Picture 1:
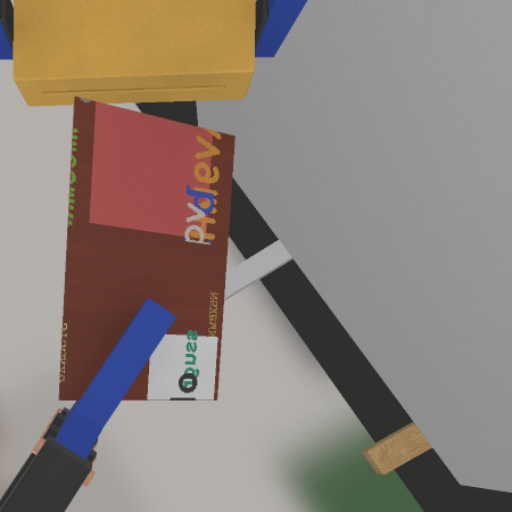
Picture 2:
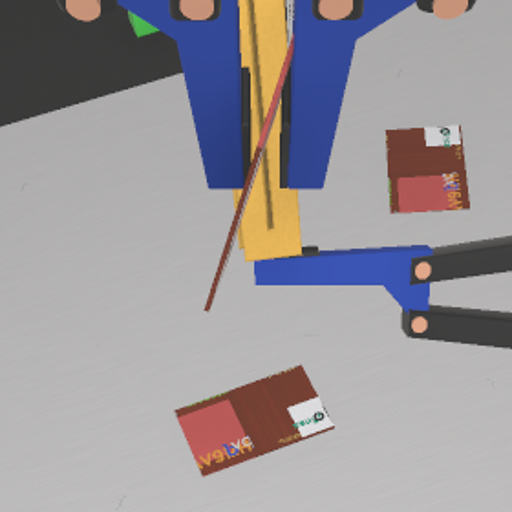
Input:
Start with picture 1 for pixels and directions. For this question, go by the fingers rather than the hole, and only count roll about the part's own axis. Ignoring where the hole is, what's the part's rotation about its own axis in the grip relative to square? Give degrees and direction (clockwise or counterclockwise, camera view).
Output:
21.0° clockwise

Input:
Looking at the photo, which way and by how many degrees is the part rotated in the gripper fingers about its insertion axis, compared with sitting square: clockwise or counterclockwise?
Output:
clockwise, 21.0°

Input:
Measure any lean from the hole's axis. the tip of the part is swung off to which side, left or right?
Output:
right

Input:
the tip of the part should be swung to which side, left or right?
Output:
left

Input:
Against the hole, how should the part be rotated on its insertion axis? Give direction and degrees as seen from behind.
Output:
Anticlockwise 27.3°

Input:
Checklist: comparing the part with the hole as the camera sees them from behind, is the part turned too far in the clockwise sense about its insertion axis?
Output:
Yes

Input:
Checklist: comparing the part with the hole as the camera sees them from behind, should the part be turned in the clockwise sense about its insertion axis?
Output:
No

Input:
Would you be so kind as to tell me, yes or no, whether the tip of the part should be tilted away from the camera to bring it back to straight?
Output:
Yes

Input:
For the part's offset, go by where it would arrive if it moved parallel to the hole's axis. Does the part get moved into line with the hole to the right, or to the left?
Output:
left

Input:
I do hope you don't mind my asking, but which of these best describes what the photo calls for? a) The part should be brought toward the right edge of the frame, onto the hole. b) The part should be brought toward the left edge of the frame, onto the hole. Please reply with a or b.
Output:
b
